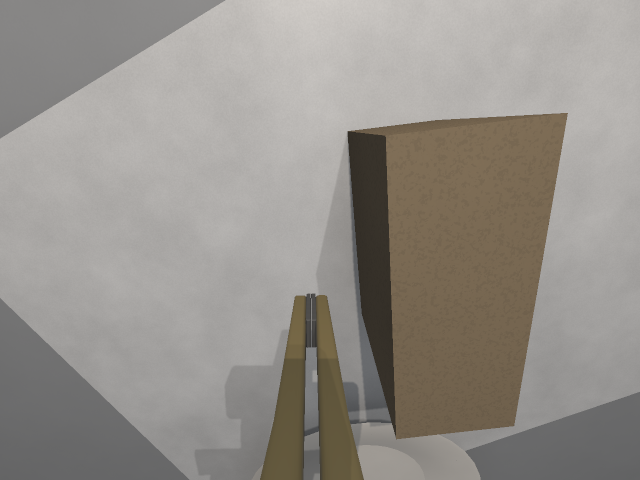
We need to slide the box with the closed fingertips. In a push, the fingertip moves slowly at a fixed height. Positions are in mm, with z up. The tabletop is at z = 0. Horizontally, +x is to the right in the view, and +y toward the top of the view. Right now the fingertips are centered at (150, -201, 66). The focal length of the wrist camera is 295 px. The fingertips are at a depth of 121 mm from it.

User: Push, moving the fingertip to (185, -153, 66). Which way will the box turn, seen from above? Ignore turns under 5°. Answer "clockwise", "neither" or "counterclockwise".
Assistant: clockwise

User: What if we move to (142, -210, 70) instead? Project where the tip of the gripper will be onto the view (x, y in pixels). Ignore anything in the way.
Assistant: (291, 330)

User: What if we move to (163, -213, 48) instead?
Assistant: (338, 306)

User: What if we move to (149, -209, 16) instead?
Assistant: (308, 269)

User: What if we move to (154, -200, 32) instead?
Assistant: (318, 266)
